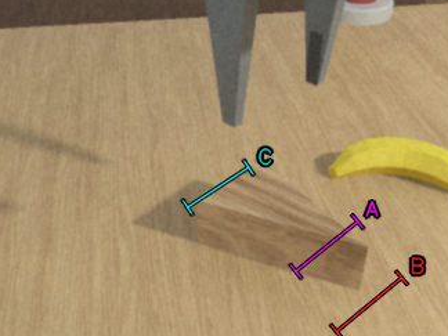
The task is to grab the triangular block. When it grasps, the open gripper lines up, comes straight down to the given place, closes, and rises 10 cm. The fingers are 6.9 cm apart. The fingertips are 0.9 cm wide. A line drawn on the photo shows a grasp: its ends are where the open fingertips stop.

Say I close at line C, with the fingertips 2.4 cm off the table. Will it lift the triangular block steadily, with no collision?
No
